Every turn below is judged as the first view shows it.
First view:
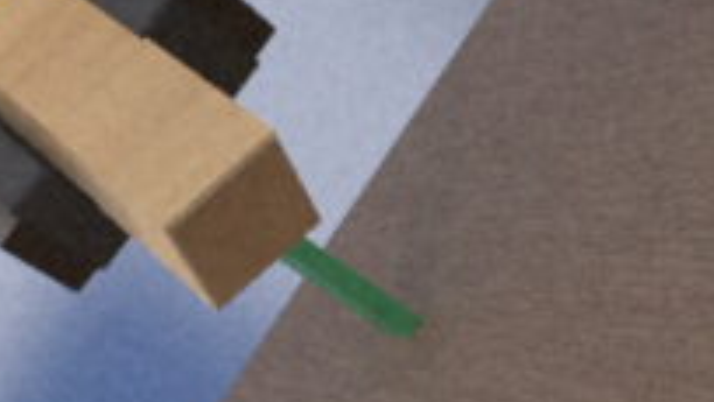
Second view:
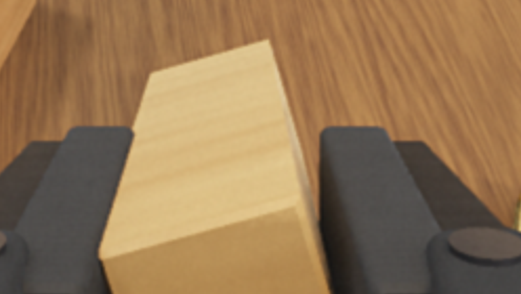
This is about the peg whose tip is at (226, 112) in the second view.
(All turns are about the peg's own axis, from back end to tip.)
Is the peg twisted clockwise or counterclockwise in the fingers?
clockwise
